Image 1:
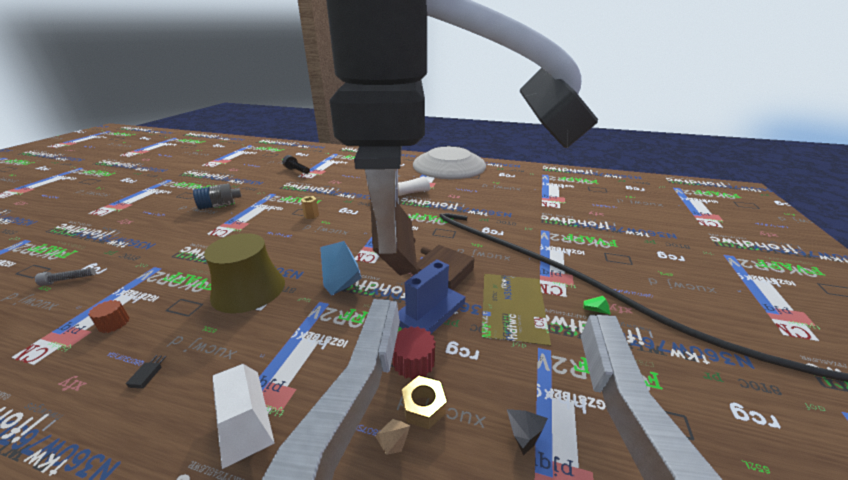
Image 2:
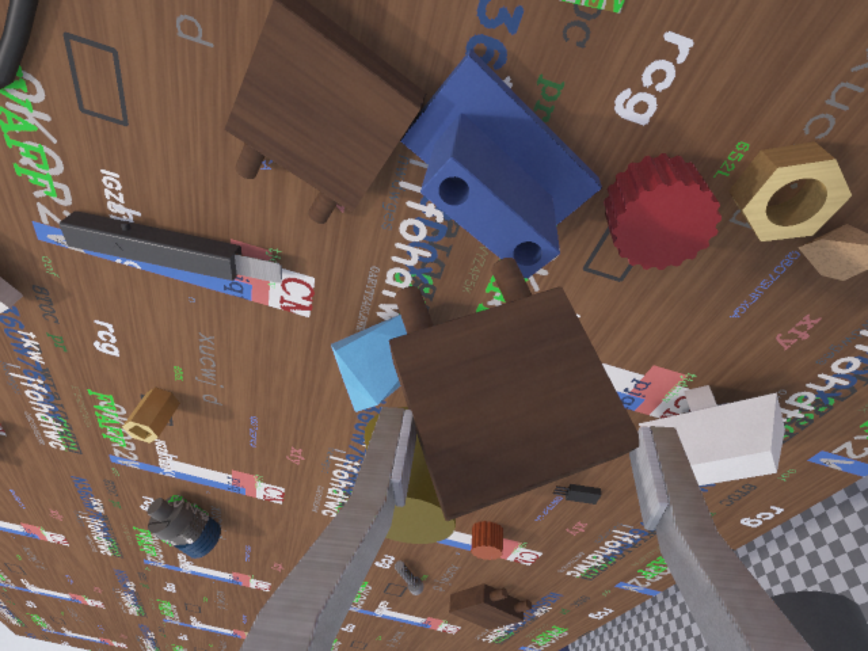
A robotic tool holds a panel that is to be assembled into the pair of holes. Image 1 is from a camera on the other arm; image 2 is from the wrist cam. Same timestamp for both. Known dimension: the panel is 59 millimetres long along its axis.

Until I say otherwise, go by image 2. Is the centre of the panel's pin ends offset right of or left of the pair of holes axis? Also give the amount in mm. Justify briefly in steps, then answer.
Tip at (455, 278), pair of holes at (492, 223)
Gap along the axis ≈ 11.1 mm
Pushed straight in, it lands at (458, 255)
Its miss has a component of 30.1 px left
Scale that way ≈ 3.48 px/mm
Offset = 30.1 / 3.48 = 8.6 mm
So: left, 8.6 mm
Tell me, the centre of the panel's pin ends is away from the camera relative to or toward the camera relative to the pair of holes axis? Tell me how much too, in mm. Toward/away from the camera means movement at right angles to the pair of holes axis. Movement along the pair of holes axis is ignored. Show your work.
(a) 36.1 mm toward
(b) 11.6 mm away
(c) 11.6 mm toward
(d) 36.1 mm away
Image 2: tip at (455, 278), pair of holes at (492, 223)
Image 1: tip at (413, 255), pair of holes at (427, 273)
Let g be the gap along the axis, d the offset away from image 2's camera, and s the offset to the right in image 2
s ≈ -8.6 mm
In image 2 it looks 15.2 mm out along the axis: 0.5 g + 0.87 d + 0.05 s = 15.2
In image 1 it looks 14.2 mm out along the axis: 0.8 g + 0.02 d - 0.6 s = 14.2
Solving: g = 11.0 mm, d = 11.6 mm
So: b
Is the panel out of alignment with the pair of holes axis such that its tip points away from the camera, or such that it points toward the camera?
toward
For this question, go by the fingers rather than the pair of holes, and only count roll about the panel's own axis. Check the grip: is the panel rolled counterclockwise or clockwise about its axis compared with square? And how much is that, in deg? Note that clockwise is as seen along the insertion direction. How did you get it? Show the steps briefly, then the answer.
Across its tip, its midline runs from (394, 296) to (514, 260)
Square in the fingers, that would run from (395, 299) to (514, 257)
So it's rolled about 6° clockwise
So: clockwise, 6°
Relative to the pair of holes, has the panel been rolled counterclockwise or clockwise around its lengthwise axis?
counterclockwise
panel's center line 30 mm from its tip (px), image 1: (398, 238)
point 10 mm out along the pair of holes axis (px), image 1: (427, 263)
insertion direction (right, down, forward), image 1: [0.00, 0.85, 0.52]
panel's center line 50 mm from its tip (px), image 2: (527, 449)
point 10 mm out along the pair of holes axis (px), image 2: (491, 243)
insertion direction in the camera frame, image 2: [0.12, -0.66, 0.74]
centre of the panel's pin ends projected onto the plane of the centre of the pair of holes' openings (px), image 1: (413, 266)
